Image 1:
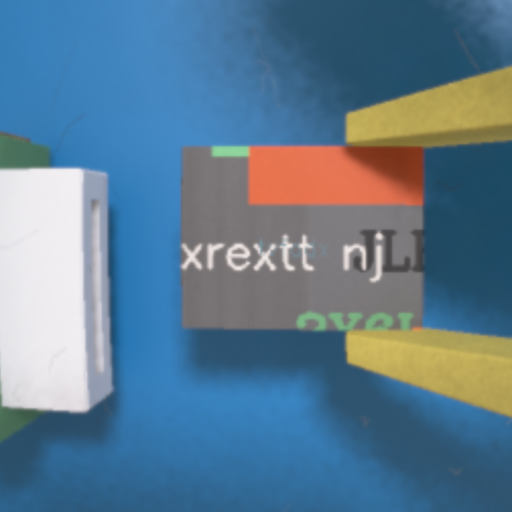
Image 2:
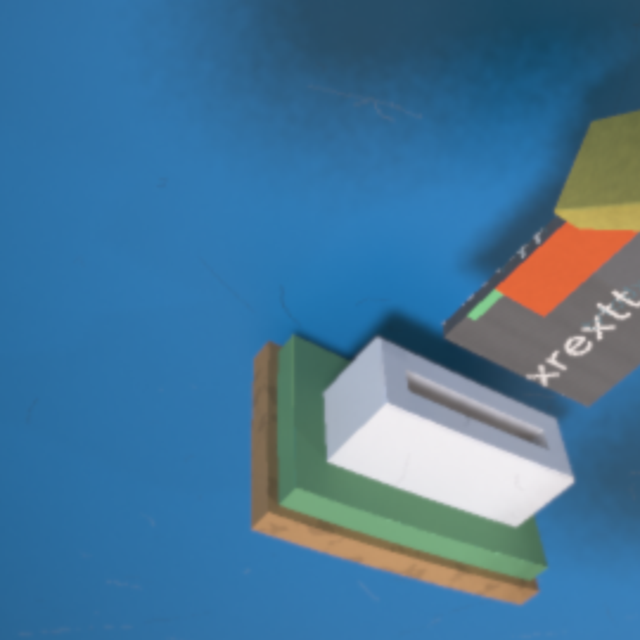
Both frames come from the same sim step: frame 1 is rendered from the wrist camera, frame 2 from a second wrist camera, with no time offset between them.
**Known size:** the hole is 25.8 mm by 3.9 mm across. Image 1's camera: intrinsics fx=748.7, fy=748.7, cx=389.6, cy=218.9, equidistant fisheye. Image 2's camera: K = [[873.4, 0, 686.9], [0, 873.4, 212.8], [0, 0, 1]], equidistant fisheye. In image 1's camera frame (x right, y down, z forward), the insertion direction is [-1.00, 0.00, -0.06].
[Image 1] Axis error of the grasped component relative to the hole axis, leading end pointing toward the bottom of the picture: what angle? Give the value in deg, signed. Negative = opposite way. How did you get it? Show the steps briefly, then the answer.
Leading end at (182, 237)
30 mm back along its center line: (407, 238)
If it were straight, that would be at (407, 237)
The difference has a component of 1.0 px toward the bottom of the picture
At about 7.58 px/mm, that's 1.0 / 7.58 = 0.1 mm
Its tail end leans asin(0.1 / 30) = 0° that way
=> 0

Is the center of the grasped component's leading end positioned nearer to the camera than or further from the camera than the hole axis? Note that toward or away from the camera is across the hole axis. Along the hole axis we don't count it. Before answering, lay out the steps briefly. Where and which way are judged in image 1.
Image 1: leading end at (182, 237), hole at (96, 287)
Image 2: leading end at (518, 369), hole at (480, 412)
Let g be the gap along the axis, d the offset away from image 1's camera, and s the offset downward in image 1
s ≈ -7.2 mm
In image 1 it looks 11.4 mm out along the axis: 0.95 g + 0.32 d + 0.01 s = 11.4
In image 2 it looks -0.8 mm across the axis (down is positive): -0.62 d + 0.79 s = -0.8
Solving: g = 14.7 mm, d = -7.9 mm
=> nearer
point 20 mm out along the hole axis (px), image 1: (228, 289)
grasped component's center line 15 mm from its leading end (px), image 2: (603, 294)
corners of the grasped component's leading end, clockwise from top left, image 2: (441, 325), (584, 395), (587, 407), (443, 338)
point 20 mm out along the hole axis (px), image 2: (576, 325)
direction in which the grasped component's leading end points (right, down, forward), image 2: [-0.73, 0.64, 0.24]
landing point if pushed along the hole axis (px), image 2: (444, 436)
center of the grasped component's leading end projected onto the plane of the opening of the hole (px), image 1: (78, 236)
